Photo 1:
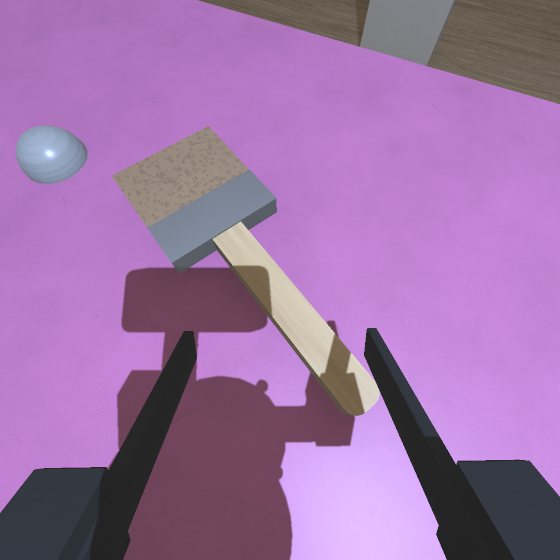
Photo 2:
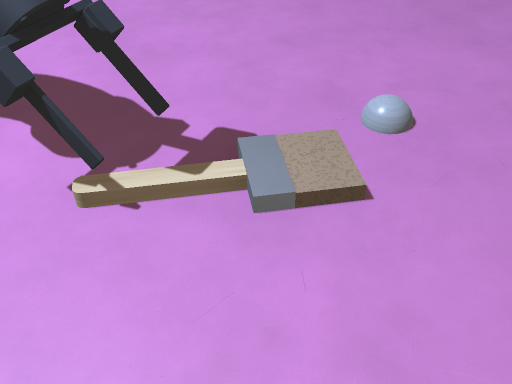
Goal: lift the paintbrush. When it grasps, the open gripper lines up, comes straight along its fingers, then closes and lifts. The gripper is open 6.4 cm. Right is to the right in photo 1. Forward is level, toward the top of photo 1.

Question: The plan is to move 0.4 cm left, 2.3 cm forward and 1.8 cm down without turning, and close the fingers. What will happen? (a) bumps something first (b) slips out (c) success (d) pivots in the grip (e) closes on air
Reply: b
